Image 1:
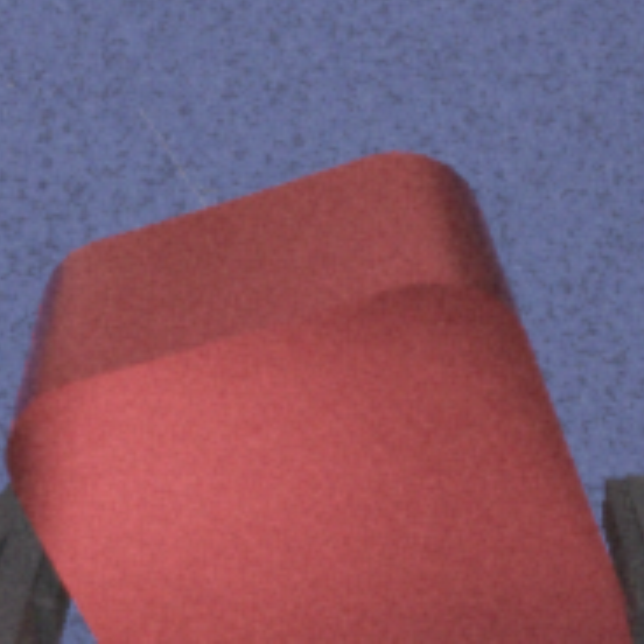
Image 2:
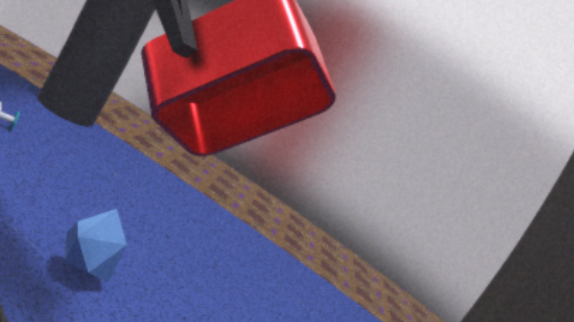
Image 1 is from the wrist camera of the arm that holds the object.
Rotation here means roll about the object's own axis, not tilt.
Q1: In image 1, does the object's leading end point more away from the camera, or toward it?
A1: away
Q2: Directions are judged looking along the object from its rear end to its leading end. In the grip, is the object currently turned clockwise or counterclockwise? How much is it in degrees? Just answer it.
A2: counterclockwise, 19°
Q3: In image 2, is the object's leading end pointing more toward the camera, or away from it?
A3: toward
